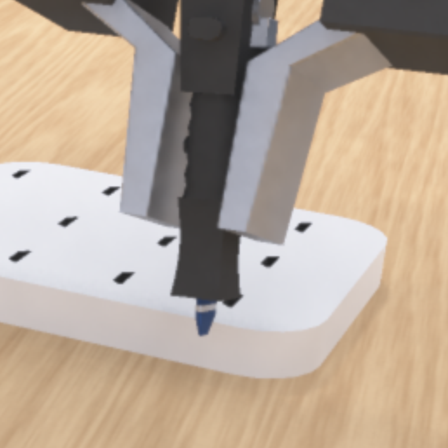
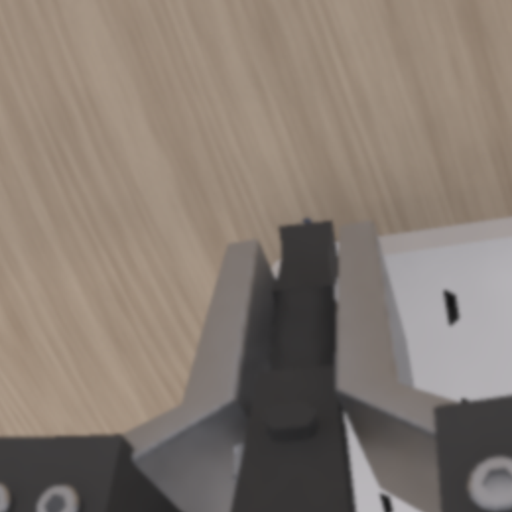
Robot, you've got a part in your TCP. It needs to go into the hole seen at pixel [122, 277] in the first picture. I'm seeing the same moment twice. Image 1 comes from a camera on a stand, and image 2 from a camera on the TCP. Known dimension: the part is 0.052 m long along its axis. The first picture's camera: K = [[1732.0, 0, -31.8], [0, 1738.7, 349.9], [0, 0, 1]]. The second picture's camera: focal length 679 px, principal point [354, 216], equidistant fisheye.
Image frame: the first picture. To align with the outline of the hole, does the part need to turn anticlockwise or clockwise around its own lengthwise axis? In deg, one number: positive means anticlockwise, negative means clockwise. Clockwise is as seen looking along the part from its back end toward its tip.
6
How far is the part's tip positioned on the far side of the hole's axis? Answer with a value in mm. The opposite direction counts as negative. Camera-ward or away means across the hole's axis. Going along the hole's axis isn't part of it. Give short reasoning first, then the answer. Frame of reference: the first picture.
The first picture: tip at [202, 335], hole at [122, 277]
The second picture: tip at [310, 224], hole at [451, 307]
Let g be the gap along the axis, d the offset away from the first picture's camera, and s the offset to the right in the first picture
s ≈ 12.3 mm
In the first picture it looks -7.0 mm out along the axis: 0.94 g + 0.34 d - 0.01 s = -7.0
In the second picture it looks -12.4 mm out along the axis: 0.5 g + 0.8 d + 0.35 s = -12.4
Solving: g = 0.3 mm, d = -21.1 mm
Answer: -21.1
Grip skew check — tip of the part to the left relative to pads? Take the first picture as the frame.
No
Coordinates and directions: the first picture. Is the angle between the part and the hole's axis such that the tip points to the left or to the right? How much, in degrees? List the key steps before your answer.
Tip at [202, 335]
30 mm back along its center line: [219, 117]
If it were straight, that would be at [227, 125]
The difference has a component of 6.6 px to the left
At about 7.49 px/mm, that's 6.6 / 7.49 = 0.9 mm
Its back end leans asin(0.9 / 30) = 2° that way, so its tip points to the right
Answer: Right, 2 degrees
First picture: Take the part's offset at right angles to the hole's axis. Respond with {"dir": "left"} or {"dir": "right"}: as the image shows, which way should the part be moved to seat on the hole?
{"dir": "left"}
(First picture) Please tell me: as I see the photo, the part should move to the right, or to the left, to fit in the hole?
To the left
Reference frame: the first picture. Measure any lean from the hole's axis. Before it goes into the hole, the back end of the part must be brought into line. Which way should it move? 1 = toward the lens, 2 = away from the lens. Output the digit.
1
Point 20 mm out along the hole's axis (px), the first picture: [135, 149]
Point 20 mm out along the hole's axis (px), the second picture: [453, 387]
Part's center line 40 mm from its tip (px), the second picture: [303, 454]
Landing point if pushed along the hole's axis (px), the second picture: [310, 223]
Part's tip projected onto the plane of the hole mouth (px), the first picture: [202, 337]
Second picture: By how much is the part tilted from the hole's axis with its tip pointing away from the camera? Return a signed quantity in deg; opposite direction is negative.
-11
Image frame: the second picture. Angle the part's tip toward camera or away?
away
